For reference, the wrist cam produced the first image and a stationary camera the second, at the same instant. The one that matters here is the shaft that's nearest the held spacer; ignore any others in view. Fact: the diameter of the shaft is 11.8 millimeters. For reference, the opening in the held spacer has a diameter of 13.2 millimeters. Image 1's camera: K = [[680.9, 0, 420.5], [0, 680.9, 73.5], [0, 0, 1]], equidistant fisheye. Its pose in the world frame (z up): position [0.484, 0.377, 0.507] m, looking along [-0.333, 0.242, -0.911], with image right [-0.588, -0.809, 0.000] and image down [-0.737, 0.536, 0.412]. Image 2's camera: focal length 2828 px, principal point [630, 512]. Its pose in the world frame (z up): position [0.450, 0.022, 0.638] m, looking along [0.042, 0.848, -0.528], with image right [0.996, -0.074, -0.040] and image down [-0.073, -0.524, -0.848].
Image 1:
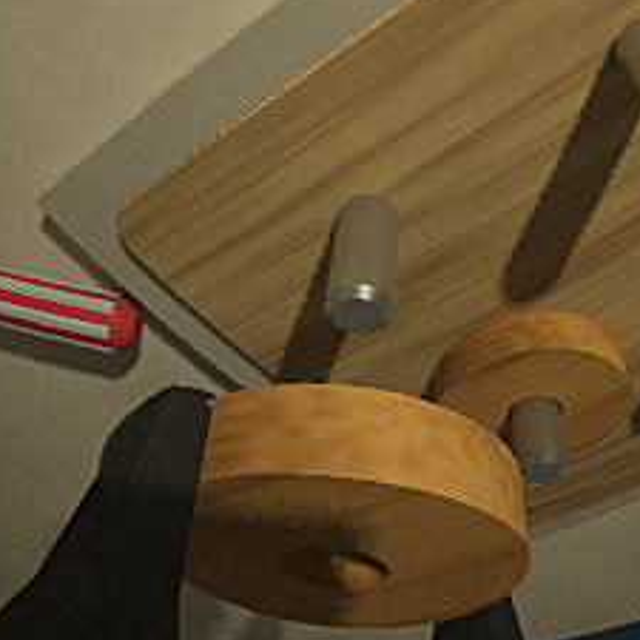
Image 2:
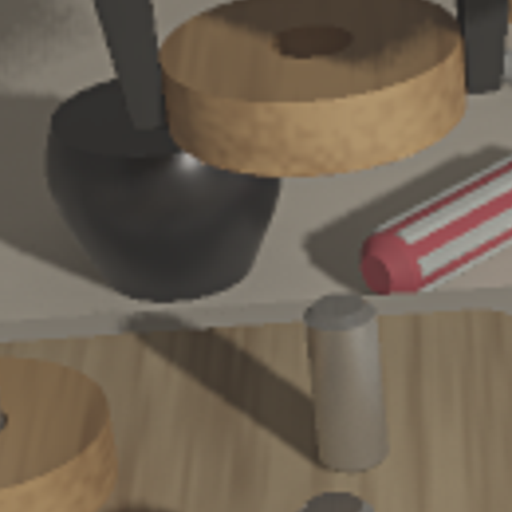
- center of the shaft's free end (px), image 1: [358, 316]
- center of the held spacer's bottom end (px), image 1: [341, 489]
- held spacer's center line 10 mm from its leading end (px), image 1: [335, 555]
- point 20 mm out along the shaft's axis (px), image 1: [348, 411]
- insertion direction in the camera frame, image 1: [0.00, -0.41, 0.91]
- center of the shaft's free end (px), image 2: [338, 304]
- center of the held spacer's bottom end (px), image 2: [318, 114]
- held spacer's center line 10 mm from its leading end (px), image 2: [311, 54]
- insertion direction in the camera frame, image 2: [0.04, 0.85, 0.53]
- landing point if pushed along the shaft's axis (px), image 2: [338, 304]
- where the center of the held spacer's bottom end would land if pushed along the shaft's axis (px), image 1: [358, 316]
